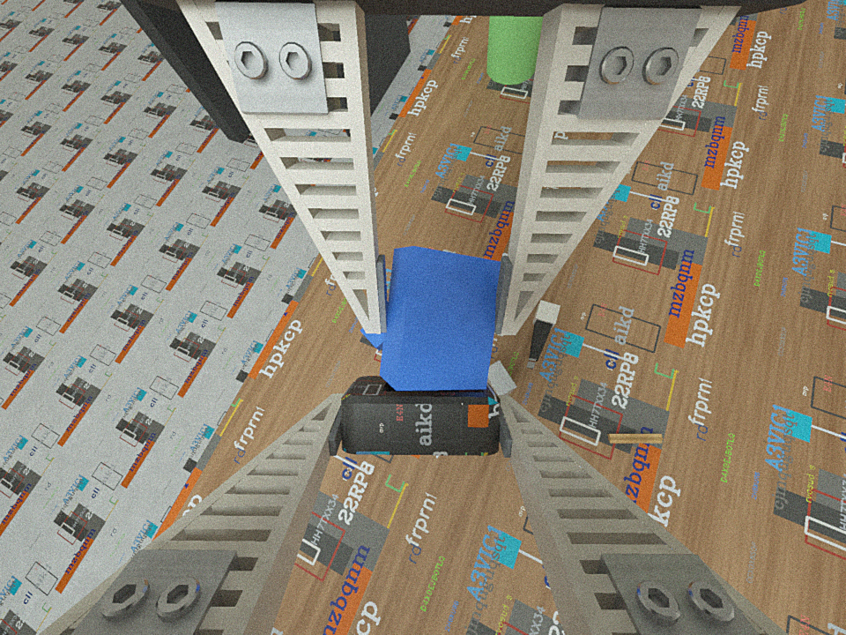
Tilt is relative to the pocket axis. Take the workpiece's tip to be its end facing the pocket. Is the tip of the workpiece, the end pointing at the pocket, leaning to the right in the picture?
No
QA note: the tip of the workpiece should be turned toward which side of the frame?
Right
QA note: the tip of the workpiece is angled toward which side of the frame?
Left
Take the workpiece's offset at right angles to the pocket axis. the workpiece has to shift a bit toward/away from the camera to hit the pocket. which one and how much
away, 4.6 mm
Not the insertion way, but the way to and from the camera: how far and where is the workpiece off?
4.6 mm too close to the camera
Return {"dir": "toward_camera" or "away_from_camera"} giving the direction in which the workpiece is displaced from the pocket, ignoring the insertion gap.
{"dir": "toward_camera"}
